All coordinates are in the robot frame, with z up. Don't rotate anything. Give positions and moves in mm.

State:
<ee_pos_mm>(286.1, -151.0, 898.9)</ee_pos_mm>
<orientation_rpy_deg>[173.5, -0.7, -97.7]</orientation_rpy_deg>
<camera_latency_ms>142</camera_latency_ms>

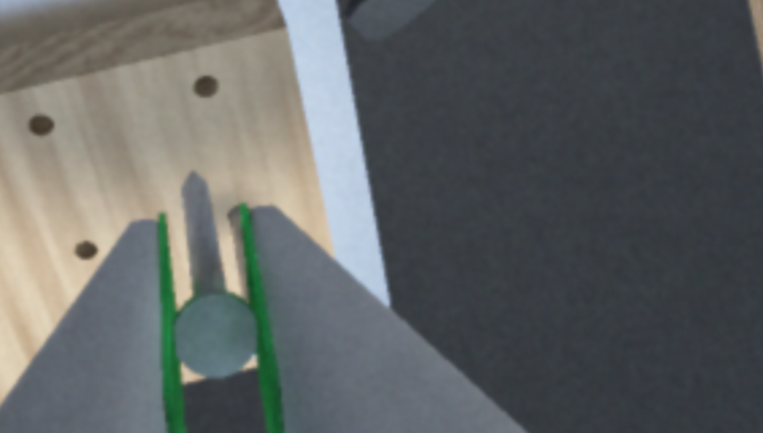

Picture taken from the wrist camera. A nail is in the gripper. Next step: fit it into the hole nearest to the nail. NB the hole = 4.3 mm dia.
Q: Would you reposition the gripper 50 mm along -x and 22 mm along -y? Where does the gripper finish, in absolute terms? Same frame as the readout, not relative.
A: (236.1, -173.0, 898.9)
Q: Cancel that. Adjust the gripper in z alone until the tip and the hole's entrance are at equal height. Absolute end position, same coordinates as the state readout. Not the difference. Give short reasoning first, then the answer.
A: Now at (286.1, -151.0, 898.9)
Move by (0.0, 0.0, -17.9)
x: 286.1 + 0.0 = 286.1
y: -151.0 + 0.0 = -151.0
z: 898.9 - 17.9 = 881.0
Answer: (286.1, -151.0, 881.0)
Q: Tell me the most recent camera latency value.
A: 142 ms
